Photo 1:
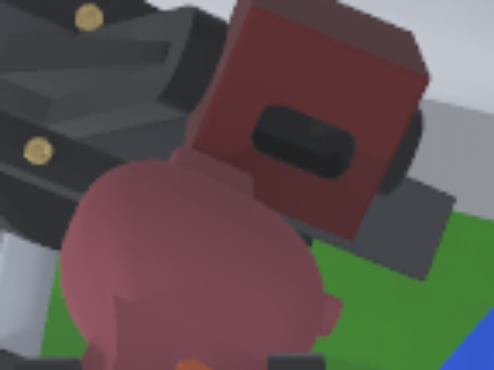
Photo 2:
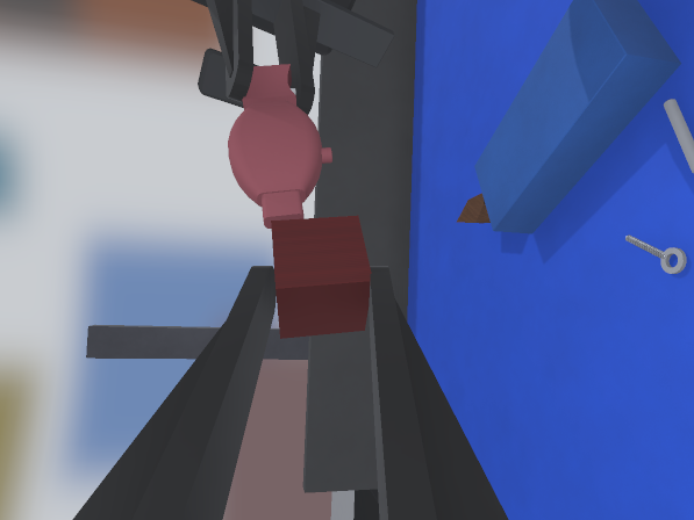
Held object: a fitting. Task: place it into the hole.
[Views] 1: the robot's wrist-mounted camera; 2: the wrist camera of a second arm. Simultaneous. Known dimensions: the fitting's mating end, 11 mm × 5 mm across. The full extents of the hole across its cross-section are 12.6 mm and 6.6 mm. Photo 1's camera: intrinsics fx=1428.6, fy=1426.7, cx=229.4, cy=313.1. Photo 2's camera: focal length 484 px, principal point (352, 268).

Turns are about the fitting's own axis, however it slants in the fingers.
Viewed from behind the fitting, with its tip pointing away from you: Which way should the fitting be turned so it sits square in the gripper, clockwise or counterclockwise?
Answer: Counterclockwise
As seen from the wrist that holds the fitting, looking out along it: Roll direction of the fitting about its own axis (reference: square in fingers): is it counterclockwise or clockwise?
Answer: Clockwise
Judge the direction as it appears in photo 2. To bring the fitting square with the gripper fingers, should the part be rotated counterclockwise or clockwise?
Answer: Clockwise
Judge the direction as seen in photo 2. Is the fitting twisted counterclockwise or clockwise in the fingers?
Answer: Counterclockwise
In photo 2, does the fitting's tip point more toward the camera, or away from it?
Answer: Toward
